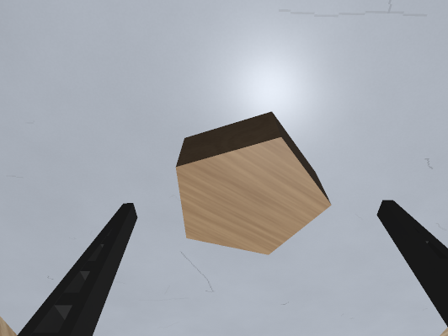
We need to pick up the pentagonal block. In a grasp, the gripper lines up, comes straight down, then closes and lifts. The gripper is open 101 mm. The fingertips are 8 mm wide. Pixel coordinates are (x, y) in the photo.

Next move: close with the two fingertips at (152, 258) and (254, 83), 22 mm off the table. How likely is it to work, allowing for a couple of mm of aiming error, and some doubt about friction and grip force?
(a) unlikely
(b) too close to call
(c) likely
a
